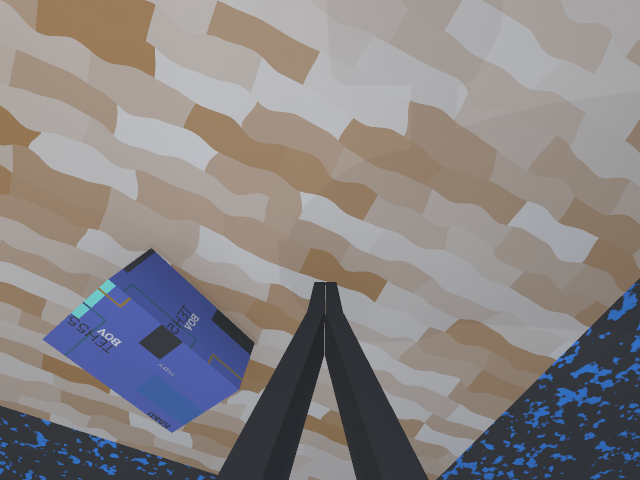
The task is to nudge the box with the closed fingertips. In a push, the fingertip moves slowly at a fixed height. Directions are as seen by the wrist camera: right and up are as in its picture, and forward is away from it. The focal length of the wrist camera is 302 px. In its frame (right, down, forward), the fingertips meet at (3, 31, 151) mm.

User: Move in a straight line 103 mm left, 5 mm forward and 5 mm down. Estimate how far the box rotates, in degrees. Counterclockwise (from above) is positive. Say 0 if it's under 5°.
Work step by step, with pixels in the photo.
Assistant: The push goes from (325, 302) to (124, 310).
In the photo, it goes mostly left.
The center of mass is at (161, 341).
The push's line passes above the center of mass.
Pushing left, above the center of mass, turns it counterclockwise.
Answer: 35

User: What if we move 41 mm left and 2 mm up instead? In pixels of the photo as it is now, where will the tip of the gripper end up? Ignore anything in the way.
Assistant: (242, 299)

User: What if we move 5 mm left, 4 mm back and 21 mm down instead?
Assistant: (315, 347)
